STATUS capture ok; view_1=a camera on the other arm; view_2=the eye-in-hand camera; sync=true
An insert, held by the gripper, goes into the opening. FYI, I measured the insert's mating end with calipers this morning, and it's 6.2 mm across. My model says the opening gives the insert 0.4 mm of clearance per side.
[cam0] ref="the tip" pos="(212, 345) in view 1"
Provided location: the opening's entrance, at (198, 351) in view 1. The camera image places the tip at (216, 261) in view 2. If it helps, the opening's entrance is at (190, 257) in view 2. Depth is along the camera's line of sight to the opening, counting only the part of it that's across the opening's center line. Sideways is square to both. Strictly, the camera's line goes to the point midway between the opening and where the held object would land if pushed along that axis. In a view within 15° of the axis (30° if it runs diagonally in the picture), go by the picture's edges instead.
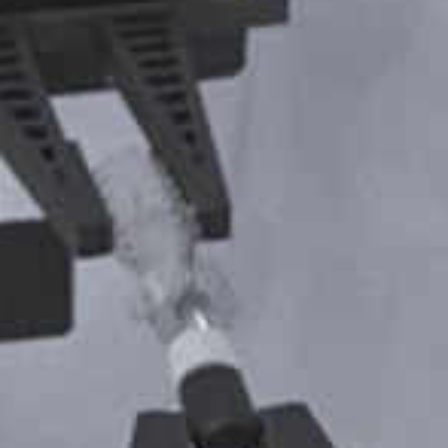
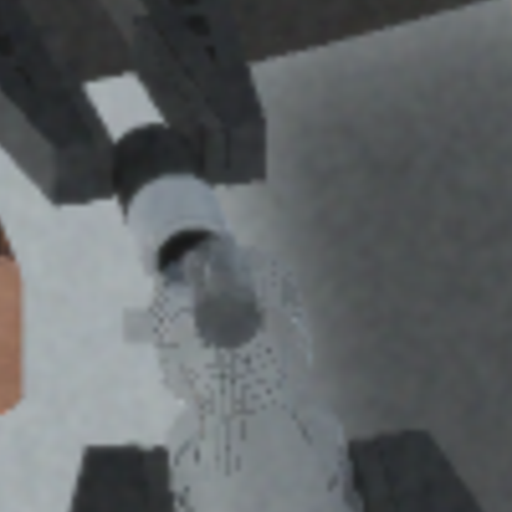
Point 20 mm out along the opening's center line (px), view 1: (177, 287)
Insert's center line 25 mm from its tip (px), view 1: (169, 263)
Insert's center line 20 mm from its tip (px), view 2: (237, 372)
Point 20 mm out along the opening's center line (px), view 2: (234, 357)
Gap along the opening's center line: 1.4 mm
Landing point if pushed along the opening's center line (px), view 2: (213, 255)
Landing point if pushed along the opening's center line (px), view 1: (213, 349)
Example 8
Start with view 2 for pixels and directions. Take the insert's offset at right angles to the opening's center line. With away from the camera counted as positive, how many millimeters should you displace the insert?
-0.9 mm
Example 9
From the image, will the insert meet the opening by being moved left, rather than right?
Yes
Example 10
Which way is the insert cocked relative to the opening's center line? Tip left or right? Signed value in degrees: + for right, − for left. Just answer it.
6.8
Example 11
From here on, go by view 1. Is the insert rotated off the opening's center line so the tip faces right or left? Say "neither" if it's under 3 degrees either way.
Right
